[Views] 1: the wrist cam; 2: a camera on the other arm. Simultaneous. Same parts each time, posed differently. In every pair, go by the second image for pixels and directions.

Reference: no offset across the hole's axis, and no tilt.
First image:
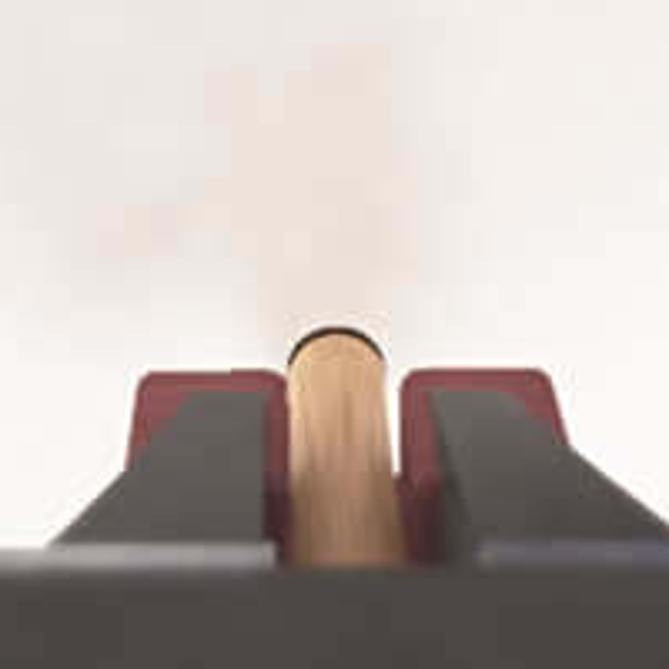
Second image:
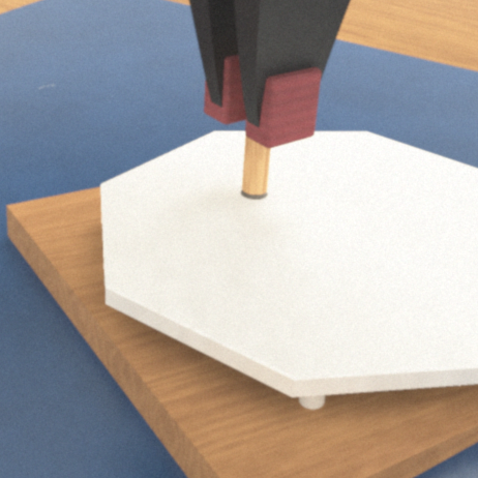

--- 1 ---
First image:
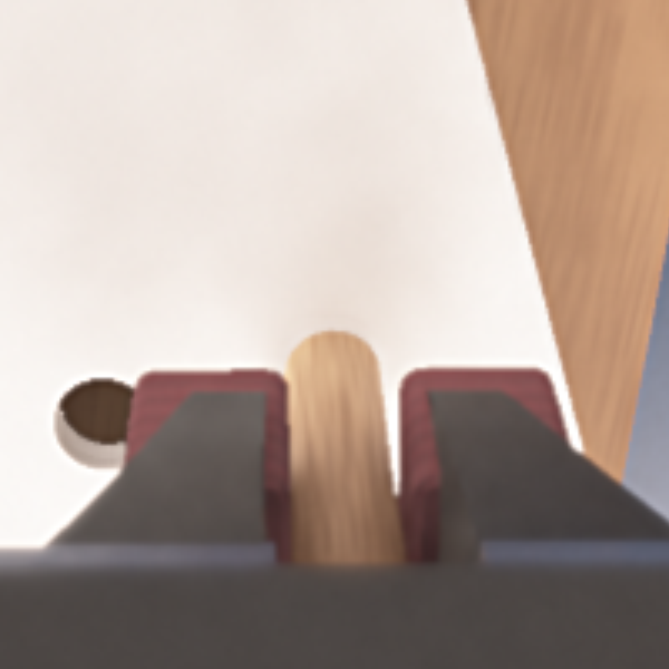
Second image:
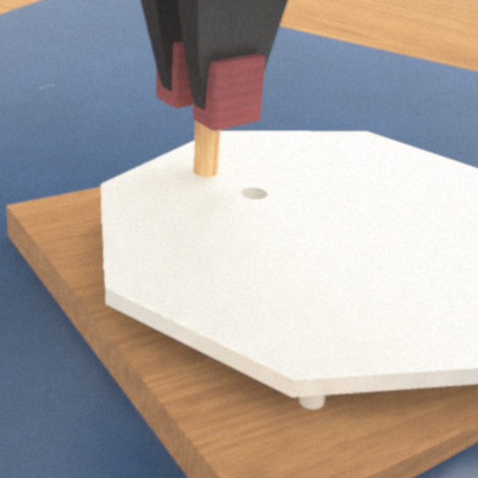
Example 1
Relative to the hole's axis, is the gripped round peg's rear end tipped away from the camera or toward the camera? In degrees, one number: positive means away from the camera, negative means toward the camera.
+1
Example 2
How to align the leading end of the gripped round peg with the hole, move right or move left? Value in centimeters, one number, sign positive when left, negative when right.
-1.28
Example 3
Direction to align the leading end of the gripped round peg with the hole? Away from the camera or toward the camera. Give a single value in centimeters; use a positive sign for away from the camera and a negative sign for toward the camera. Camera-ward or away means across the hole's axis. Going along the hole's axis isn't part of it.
-1.00
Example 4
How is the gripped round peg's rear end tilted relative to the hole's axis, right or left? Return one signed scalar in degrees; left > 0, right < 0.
-1
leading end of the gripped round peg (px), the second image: [205, 171]
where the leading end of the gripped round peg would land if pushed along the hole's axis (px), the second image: [205, 172]
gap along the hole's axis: 0.02 cm

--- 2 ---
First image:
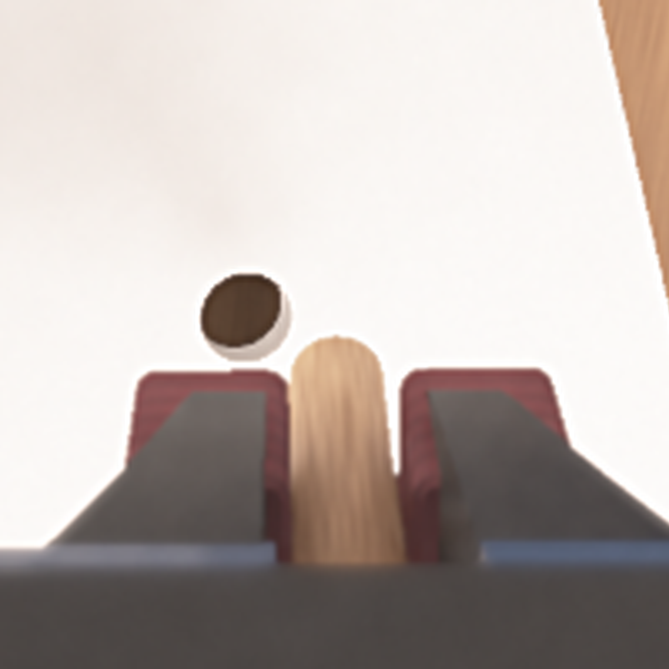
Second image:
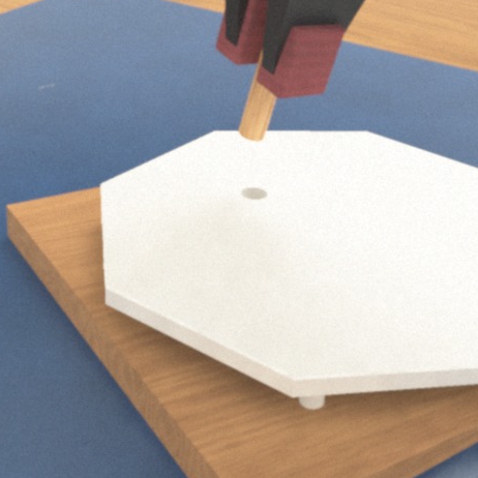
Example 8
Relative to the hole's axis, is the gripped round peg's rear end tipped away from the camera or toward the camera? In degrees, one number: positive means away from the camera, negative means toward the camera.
-4
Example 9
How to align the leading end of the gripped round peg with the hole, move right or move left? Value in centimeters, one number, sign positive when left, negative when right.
-0.18
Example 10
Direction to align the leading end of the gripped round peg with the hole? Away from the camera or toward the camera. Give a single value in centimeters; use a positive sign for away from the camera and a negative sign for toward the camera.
-0.35
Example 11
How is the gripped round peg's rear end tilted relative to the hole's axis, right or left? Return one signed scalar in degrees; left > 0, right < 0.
-11
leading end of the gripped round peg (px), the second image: [251, 134]
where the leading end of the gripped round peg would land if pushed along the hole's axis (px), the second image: [247, 186]
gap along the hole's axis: 1.45 cm

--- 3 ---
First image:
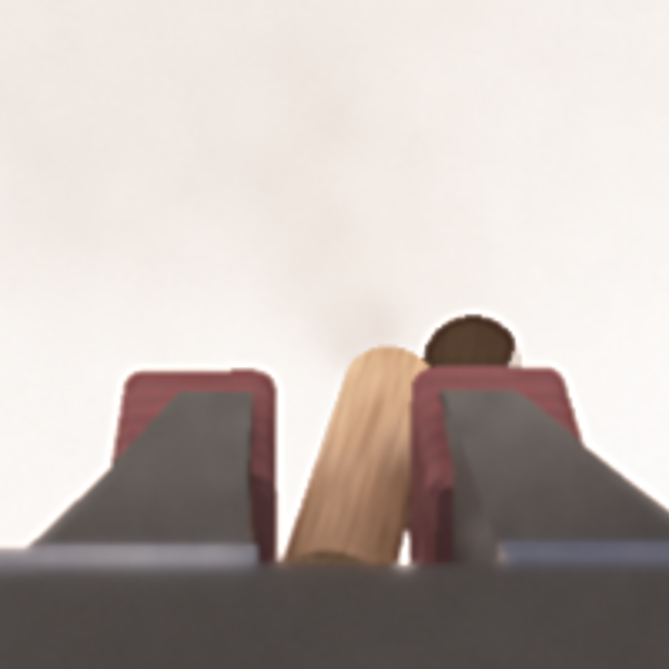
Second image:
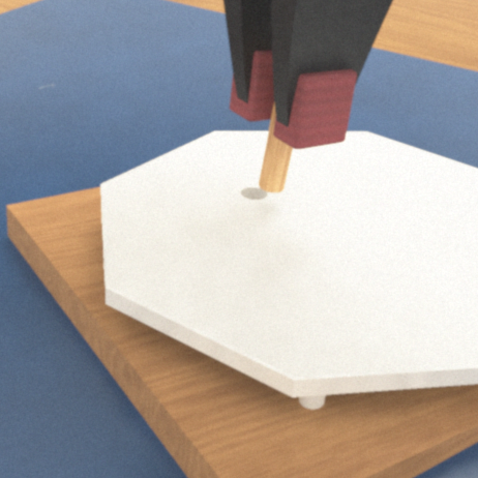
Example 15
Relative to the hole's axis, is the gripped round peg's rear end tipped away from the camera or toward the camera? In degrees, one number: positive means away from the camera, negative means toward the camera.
-5
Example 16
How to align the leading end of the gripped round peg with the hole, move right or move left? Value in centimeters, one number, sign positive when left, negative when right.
+0.41
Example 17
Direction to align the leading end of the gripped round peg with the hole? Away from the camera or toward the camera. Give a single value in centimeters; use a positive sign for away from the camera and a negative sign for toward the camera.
+0.43
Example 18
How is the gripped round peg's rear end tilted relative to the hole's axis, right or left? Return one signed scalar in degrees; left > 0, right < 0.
-6
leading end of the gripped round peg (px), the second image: [271, 185]
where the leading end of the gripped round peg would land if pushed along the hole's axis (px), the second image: [269, 202]
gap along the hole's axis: 0.48 cm
